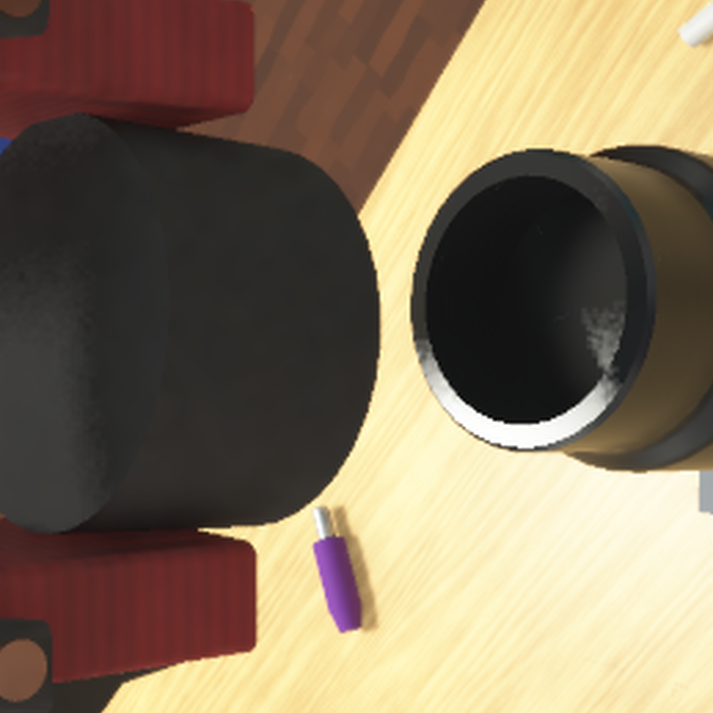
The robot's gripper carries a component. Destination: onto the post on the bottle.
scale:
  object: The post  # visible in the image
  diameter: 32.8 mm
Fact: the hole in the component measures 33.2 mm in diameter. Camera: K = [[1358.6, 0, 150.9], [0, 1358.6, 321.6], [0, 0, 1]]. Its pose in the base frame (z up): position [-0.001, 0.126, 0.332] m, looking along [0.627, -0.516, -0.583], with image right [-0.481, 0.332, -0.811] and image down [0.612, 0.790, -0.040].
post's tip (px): (518, 300)
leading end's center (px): (247, 336)
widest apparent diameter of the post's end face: 293 px
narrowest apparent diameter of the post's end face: 235 px
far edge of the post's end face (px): (410, 295)
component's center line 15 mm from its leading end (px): (118, 326)
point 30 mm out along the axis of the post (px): (311, 284)
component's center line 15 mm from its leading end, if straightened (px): (118, 330)
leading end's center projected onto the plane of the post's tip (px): (486, 346)
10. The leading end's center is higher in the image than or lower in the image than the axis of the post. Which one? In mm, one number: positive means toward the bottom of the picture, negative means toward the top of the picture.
+5.3
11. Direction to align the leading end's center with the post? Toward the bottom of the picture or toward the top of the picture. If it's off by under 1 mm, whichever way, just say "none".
up
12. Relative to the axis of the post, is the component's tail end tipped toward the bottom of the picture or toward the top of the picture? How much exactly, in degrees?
1.2° up
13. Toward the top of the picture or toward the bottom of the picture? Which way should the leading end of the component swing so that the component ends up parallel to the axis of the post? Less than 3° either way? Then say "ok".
ok
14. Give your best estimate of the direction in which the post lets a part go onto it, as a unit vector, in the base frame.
[0.00, 0.00, -1.00]
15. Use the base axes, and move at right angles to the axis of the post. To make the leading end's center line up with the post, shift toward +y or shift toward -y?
-y
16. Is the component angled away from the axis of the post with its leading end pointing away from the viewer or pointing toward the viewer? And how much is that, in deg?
0.1° toward
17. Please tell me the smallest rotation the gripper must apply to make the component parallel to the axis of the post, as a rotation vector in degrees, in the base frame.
[-1, 1, 0]
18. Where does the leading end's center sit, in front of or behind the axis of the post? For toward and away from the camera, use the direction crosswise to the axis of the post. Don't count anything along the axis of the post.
behind
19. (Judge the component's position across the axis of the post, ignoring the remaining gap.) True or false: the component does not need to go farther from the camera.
True
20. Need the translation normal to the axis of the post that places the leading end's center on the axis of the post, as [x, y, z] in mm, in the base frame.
[-6.5, -1.4, 0.0]
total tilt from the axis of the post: 1.2°
